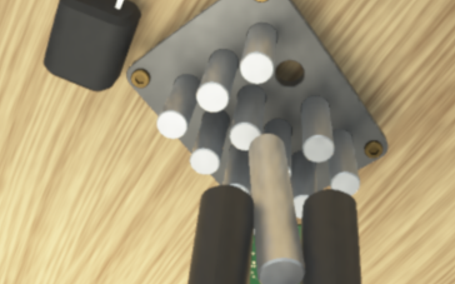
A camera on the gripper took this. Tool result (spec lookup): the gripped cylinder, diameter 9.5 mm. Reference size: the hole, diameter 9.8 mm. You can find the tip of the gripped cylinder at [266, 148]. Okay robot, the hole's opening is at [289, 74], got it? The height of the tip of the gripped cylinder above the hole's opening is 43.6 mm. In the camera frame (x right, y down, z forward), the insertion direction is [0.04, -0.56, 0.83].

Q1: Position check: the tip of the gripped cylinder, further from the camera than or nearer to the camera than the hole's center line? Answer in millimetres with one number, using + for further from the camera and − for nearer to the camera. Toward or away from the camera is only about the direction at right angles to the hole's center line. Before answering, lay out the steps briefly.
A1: Tip at [266, 148], hole at [289, 74]
Gap along the axis ≈ 43.6 mm
Pushed straight in, it lands at [272, 82]
Its miss has a component of 9.0 px further from the camera
Scale that way ≈ 2.73 px/mm
Offset = 9.0 / 2.73 = 3.3 mm
Answer: 3.3
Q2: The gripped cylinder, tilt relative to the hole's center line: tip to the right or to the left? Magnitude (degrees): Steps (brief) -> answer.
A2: Tip at [266, 148]
30 mm back along its center line: [275, 224]
If it were straight, that would be at [260, 219]
The difference has a component of 15.6 px to the right
At about 4.63 px/mm, that's 15.6 / 4.63 = 3.4 mm
Its tail end leans asin(3.4 / 30) = 7° that way, so its tip points to the left
Answer: 7° left
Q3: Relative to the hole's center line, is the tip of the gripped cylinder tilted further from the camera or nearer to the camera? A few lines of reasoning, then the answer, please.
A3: If it were straight, the gripped cylinder would be seen about 31° from end-on
It's seen about 34° from end-on
Its tail end leans 34 - 31 = 3° further from the camera, so its tip points nearer to the camera
Answer: Nearer
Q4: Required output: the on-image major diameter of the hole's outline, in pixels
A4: 29
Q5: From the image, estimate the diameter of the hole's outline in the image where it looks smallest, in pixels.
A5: 27
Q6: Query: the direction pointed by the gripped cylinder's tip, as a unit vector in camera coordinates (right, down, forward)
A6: [-0.07, -0.60, 0.80]
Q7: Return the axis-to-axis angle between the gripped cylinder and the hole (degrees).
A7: 7
